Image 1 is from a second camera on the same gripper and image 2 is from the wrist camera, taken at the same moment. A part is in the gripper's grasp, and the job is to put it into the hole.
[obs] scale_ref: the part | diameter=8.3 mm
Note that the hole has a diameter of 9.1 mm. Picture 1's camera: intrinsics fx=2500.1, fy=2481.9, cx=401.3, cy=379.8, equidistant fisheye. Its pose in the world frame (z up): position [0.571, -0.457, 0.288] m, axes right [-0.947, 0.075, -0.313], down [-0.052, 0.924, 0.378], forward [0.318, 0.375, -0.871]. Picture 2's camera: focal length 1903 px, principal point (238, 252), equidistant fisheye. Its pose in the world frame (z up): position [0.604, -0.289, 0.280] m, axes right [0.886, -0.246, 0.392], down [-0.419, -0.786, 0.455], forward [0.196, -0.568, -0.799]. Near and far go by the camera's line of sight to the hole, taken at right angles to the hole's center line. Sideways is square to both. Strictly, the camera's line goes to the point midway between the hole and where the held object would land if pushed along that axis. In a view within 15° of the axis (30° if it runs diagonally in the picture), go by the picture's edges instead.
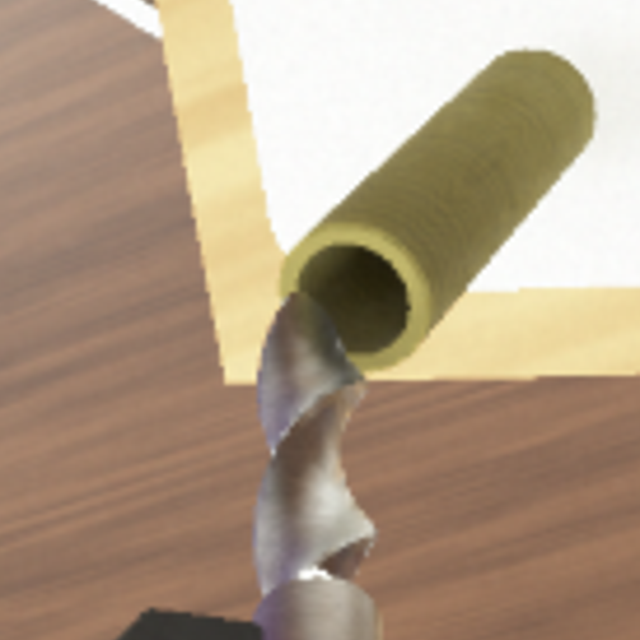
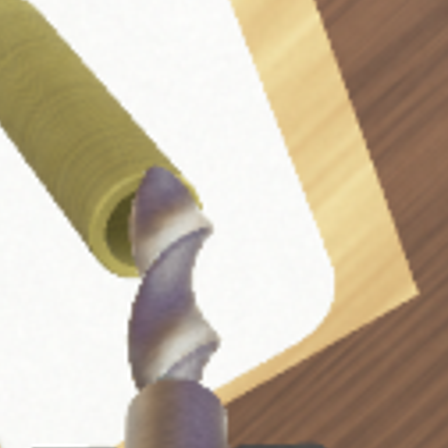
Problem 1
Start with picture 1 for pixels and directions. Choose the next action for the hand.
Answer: Swing the part's back end 20° to the left and 5° toward the top of the picture, pivoting on its leading end. Move the part 2.8 mm to the right and 2.9 mm toward the top of the picture. Then guide it straight in.
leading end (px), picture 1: (312, 336)
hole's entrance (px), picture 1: (352, 299)
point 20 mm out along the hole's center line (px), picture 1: (256, 401)
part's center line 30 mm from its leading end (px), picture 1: (315, 546)
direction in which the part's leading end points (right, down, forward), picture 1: [-0.04, -0.48, 0.88]
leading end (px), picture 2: (172, 198)
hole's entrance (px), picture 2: (147, 227)
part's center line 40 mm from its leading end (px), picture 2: (175, 422)
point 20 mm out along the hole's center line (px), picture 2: (225, 324)
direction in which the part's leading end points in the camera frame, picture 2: [-0.04, -0.48, 0.88]
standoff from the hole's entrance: 1.1 mm
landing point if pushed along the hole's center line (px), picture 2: (168, 193)
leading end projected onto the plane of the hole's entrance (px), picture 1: (317, 330)

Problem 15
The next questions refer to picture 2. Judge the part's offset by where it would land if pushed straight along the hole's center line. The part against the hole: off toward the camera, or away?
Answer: toward the camera

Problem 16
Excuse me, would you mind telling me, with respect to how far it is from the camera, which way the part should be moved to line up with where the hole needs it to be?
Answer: Farther from the camera
